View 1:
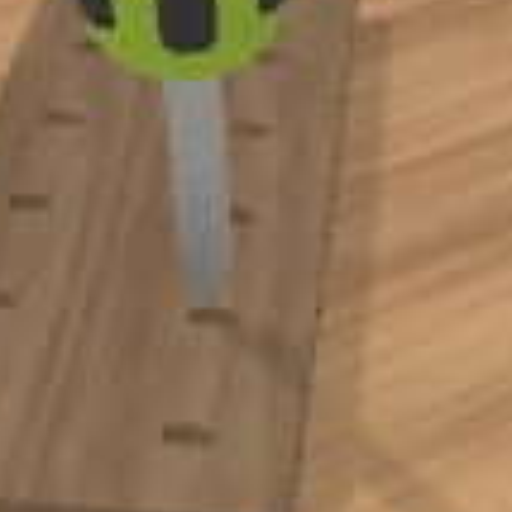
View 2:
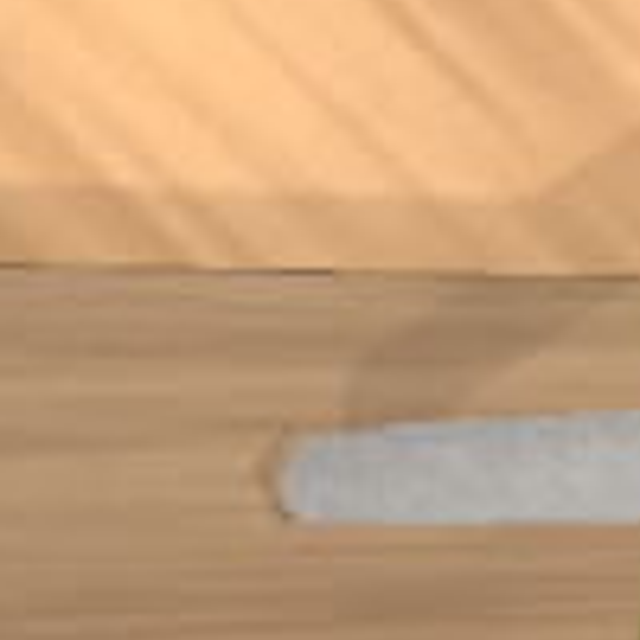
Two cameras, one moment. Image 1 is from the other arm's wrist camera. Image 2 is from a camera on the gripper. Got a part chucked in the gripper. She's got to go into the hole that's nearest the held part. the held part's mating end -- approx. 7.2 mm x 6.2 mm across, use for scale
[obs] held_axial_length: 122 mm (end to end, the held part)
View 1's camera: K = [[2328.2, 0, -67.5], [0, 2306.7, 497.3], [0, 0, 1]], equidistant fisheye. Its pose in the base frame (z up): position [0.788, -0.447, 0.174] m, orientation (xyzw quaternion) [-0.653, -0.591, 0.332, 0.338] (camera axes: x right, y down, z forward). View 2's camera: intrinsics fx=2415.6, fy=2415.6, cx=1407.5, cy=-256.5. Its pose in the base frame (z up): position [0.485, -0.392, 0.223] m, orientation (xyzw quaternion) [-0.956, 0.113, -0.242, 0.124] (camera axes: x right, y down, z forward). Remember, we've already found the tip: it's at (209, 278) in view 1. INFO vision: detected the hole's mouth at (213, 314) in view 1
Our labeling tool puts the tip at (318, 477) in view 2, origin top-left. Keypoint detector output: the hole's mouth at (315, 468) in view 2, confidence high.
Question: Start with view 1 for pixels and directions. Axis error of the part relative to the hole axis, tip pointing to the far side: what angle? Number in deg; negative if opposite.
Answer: 31

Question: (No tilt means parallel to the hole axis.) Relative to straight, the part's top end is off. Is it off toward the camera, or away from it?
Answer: toward

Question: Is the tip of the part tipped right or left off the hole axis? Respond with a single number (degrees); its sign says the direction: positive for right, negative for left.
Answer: 3

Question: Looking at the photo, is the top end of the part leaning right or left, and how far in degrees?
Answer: Left, 3°

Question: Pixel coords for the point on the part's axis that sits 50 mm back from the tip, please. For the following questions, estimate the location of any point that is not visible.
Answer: (191, 78)

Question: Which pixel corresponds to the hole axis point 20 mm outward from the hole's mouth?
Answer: (217, 193)

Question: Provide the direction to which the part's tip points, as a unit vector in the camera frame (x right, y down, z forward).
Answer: [0.15, 0.43, 0.89]

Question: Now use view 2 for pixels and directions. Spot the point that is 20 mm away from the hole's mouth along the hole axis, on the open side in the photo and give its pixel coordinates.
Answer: (329, 458)

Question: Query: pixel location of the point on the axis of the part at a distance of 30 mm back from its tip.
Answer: (580, 467)

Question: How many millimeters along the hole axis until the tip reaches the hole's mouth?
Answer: 6 mm

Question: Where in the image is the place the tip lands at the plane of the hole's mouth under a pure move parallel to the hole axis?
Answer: (314, 480)

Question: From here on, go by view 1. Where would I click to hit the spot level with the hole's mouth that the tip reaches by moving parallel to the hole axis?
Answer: (208, 314)
